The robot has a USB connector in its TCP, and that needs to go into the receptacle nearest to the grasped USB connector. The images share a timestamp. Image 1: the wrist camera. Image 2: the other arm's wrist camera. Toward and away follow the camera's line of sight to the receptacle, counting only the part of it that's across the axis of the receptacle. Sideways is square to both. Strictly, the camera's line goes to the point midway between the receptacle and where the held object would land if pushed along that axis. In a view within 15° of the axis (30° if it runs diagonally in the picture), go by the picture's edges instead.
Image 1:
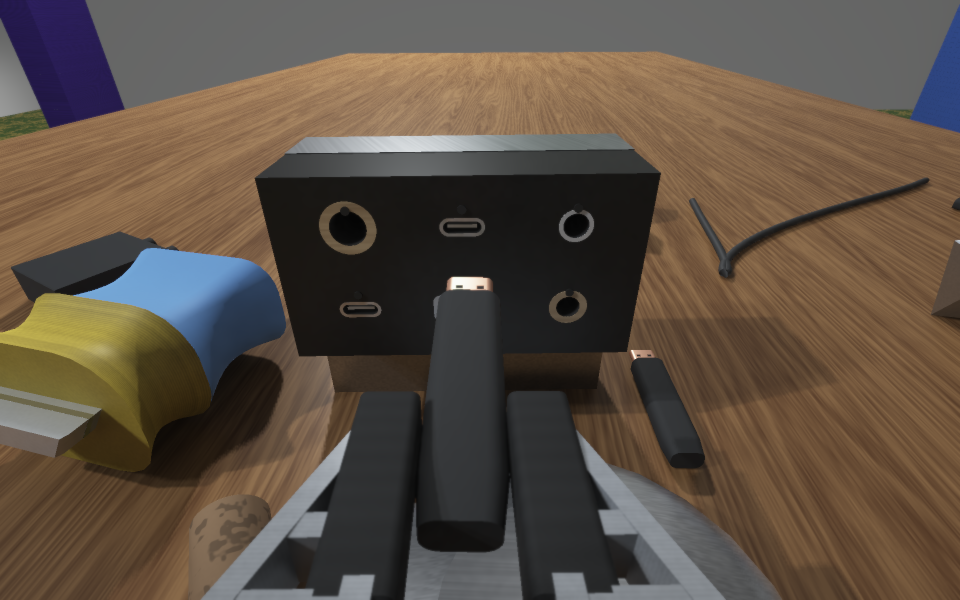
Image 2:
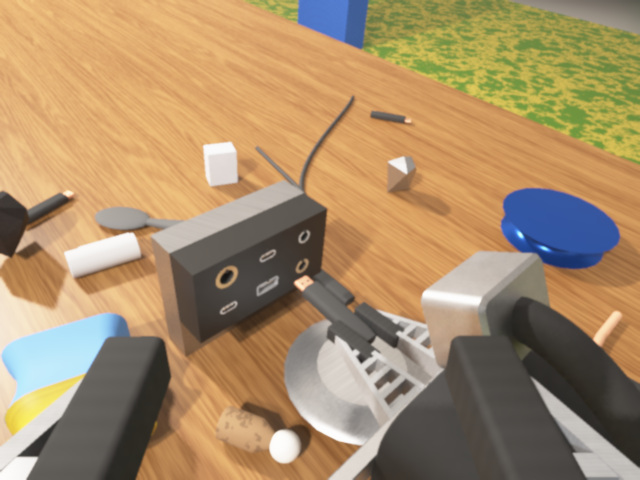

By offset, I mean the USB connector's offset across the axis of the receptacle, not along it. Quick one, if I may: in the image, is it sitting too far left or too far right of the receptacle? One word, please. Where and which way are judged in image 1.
right

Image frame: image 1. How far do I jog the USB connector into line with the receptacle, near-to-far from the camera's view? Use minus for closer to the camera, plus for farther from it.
-1.1 mm

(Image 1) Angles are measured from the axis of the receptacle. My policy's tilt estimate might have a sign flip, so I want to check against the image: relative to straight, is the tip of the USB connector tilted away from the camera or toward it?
The tip is tilted toward the camera.

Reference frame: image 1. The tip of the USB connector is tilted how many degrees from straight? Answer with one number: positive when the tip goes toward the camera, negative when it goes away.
+4°

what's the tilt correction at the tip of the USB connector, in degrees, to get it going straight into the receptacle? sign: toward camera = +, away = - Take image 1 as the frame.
-4°
